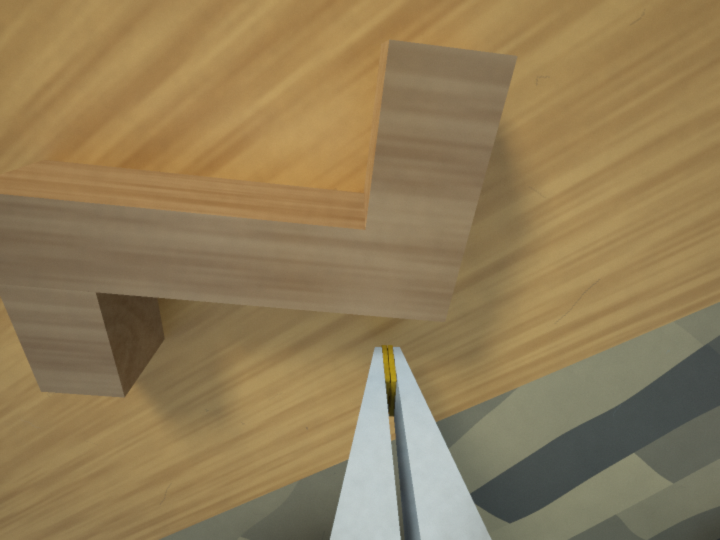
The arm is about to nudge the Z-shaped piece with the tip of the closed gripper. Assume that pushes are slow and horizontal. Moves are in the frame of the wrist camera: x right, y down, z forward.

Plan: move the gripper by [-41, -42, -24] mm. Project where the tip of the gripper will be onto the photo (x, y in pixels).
[244, 232]

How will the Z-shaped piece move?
It slides, and turns counterclockwise by about 10° (seen from above).

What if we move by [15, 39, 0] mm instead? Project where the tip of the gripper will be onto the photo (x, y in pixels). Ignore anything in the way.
[430, 476]

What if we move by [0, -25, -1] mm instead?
[386, 289]
